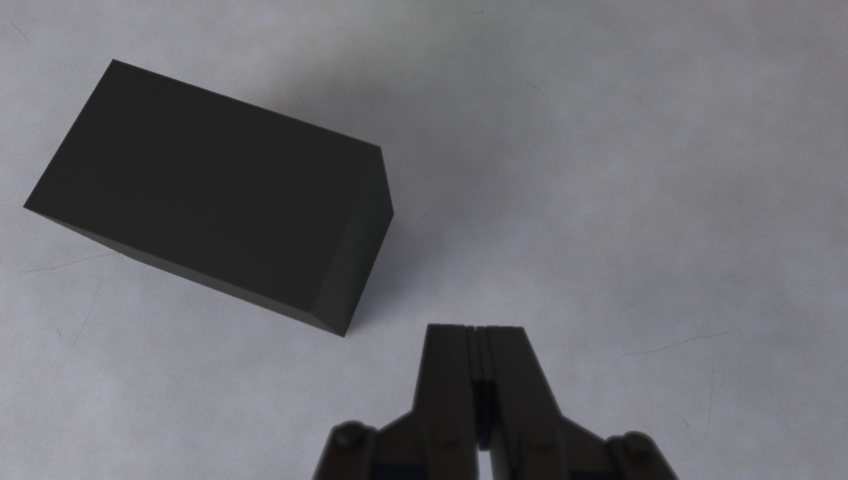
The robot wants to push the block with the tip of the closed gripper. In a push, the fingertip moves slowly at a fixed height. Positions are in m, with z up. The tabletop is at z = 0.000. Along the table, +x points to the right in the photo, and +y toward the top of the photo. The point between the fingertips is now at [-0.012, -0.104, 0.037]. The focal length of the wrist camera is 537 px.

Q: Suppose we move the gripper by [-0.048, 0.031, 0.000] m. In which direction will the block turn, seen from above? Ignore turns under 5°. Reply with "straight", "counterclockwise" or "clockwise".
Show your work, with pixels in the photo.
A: The push goes from [473, 358] to [284, 235].
In the photo, it goes mostly left.
The center of mass is at [239, 211]. Projected to the push's height, it's at [223, 196].
The push's line passes through the center of mass.
Pushing left, through the center of mass, slides it with almost no turn.
Answer: straight

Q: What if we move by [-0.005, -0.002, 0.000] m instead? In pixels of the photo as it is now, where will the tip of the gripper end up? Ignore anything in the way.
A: [452, 366]

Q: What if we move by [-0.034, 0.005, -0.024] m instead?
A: [349, 347]

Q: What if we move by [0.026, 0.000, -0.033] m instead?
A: [551, 366]
